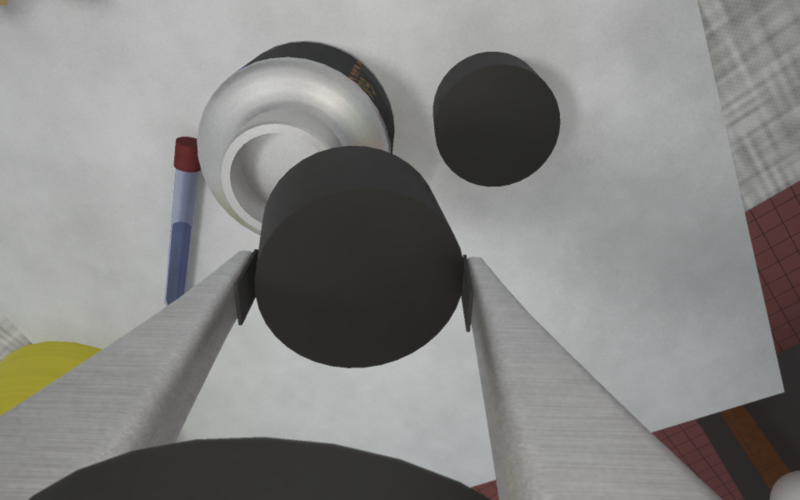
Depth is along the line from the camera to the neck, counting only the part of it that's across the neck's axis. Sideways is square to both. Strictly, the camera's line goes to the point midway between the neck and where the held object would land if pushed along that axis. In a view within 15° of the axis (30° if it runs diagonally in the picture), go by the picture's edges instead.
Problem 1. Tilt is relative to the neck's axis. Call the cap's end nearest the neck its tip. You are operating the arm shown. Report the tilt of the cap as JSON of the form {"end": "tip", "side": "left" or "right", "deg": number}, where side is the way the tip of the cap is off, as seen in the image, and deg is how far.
{"end": "tip", "side": "left", "deg": 9}

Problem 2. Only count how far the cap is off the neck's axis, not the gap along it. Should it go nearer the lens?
No

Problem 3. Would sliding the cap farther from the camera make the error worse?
No

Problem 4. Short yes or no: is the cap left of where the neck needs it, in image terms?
No
